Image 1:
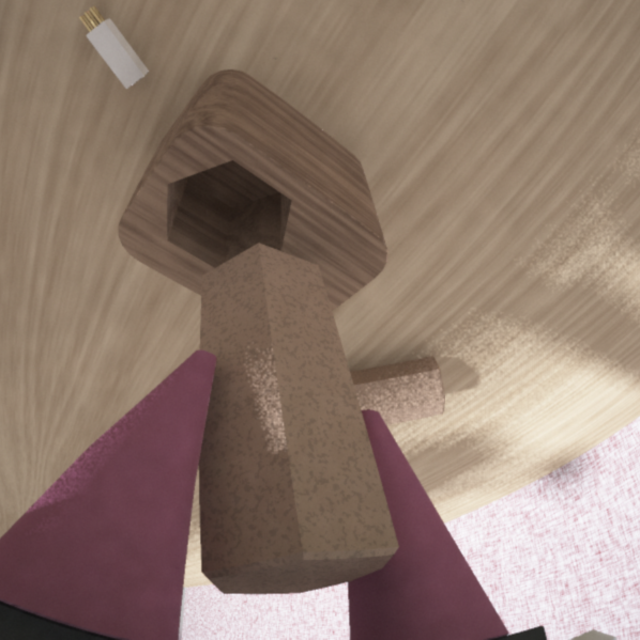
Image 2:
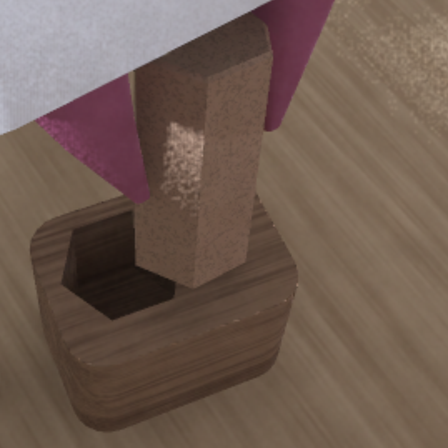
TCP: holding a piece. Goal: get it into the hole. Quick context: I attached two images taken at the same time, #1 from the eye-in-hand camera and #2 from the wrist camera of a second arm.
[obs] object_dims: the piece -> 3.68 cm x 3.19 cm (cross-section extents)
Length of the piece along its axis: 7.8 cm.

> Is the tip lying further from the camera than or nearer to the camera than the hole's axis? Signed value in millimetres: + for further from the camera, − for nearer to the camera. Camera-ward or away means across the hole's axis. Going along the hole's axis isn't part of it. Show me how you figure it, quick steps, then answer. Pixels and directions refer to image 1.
Image 1: tip at [262, 293], hole at [226, 221]
Image 2: tip at [188, 241], hole at [122, 263]
Let g be the gap along the axis, d the offset away from image 1's camera, and s the offset to the right in image 1
s ≈ 12.3 mm
In image 1 it looks 18.5 mm out along the axis: 0.6 g + 0.8 d - 0.07 s = 18.5
In image 2 it looks 6.0 mm out along the axis: 0.51 g - 0.54 d + 0.67 s = 6.0
Solving: g = 11.8 mm, d = 15.3 mm
Answer: 15.3
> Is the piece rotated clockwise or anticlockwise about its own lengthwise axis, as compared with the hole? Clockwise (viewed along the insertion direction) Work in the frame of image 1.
Anticlockwise
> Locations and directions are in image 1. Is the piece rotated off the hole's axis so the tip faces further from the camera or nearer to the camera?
Further
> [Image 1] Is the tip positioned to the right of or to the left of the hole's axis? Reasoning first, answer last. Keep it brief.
Tip at [262, 293], hole at [226, 221]
Gap along the axis ≈ 11.7 mm
Pushed straight in, it lands at [263, 265]
Its miss has a component of 41.8 px to the right
Scale that way ≈ 3.39 px/mm
Offset = 41.8 / 3.39 = 12.3 mm
Answer: Right
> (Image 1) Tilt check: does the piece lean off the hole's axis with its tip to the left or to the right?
Left
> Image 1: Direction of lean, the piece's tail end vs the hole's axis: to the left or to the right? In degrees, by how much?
Right, 6 degrees
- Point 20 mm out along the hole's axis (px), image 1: [217, 268]
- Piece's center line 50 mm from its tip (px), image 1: [282, 449]
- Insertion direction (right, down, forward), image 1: [0.00, -0.61, 0.79]
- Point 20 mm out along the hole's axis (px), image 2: [121, 227]
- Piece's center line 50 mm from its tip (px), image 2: [196, 117]
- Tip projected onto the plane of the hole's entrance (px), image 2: [186, 261]
